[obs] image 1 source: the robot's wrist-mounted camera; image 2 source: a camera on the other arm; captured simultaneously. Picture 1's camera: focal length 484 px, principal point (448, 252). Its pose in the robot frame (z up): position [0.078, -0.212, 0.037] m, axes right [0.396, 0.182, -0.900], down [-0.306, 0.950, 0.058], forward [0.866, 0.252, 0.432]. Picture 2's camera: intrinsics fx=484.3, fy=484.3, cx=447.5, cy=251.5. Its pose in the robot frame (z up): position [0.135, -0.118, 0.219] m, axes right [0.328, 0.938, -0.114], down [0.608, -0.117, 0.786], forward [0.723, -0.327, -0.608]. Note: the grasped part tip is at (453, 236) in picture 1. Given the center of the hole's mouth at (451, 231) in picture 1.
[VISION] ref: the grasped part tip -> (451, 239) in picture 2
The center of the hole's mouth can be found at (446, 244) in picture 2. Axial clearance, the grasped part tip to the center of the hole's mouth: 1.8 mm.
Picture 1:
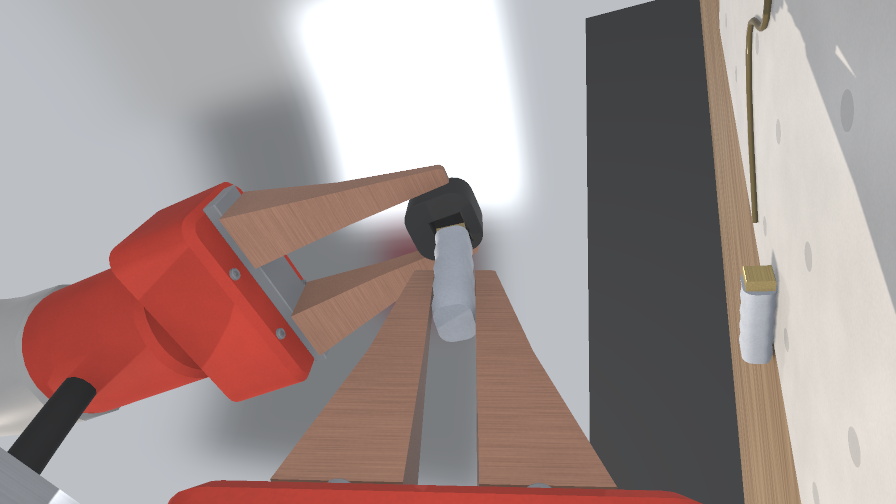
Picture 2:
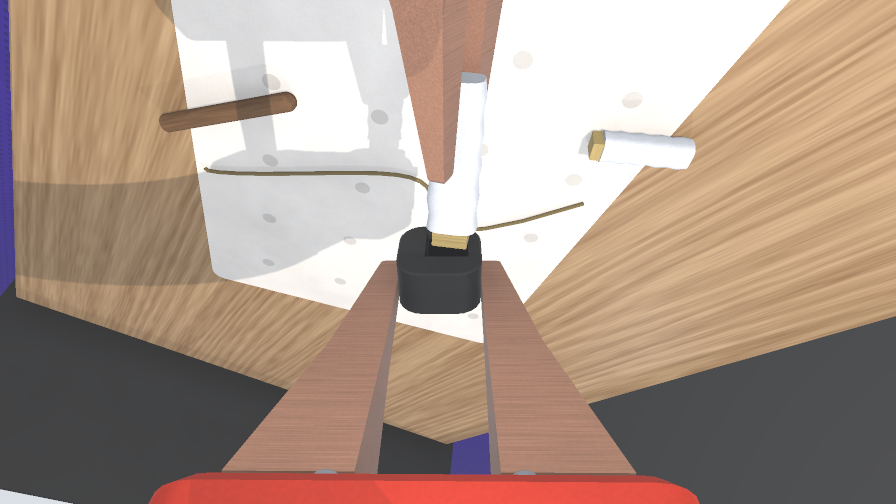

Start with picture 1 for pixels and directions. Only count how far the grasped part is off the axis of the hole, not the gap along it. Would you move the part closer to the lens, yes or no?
Yes
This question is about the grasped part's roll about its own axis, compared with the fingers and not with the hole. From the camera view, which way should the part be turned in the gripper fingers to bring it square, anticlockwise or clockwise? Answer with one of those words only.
clockwise
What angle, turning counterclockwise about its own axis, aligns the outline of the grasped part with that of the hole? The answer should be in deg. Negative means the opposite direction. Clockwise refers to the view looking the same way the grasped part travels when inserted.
+9
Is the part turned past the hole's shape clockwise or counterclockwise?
clockwise
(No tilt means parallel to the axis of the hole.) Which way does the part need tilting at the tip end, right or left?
Right
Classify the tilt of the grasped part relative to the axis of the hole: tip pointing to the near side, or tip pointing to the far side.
Near side
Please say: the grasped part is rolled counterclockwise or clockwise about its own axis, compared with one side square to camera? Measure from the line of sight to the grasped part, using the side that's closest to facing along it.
Counterclockwise
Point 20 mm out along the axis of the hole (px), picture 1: (449, 258)
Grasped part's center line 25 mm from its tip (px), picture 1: (454, 273)
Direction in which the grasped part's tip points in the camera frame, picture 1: [0.00, -0.55, 0.84]
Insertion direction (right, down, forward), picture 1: [0.04, -0.52, 0.85]
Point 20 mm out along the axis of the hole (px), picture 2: (446, 190)
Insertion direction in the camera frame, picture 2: [0.01, 0.82, 0.57]
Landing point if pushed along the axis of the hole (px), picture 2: (451, 243)
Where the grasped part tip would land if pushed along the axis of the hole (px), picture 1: (454, 234)
